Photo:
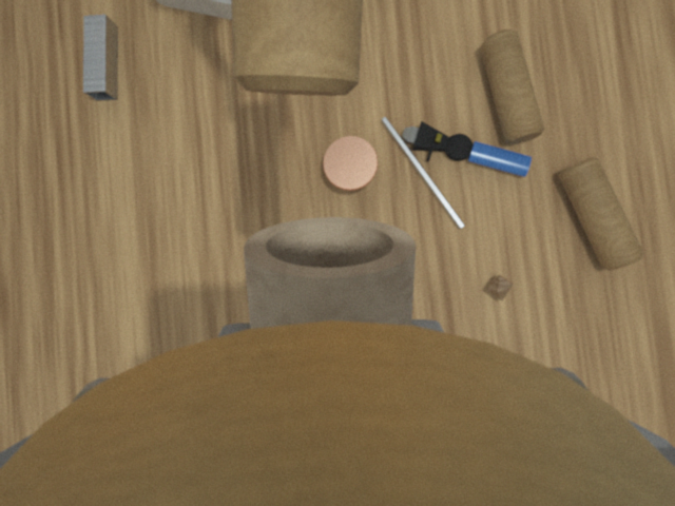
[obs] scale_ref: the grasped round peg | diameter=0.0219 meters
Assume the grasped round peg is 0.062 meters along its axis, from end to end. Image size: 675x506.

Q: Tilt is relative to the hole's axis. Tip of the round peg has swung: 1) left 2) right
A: 1
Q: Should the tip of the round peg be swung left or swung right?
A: It should be swung right.
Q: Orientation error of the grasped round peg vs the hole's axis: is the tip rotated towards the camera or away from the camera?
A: towards
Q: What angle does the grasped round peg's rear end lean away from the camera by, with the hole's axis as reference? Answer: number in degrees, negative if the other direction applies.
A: 5
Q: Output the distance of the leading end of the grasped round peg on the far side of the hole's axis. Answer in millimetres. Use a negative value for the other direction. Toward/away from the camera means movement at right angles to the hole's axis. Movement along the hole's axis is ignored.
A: 4.4
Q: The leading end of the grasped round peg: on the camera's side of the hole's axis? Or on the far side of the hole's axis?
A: far side
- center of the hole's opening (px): x=329, y=242
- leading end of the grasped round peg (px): x=296, y=92
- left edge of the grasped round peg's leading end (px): x=245, y=90
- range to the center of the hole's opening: 8.9 cm
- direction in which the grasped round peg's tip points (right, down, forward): [-0.04, 0.96, 0.28]
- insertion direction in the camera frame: [0.01, 0.93, 0.37]
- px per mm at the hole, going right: 5.3
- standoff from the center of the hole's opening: 26.8 mm
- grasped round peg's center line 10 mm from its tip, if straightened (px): x=294, y=30
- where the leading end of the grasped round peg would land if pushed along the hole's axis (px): x=302, y=235
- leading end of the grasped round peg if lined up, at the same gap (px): x=327, y=93
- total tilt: 6°
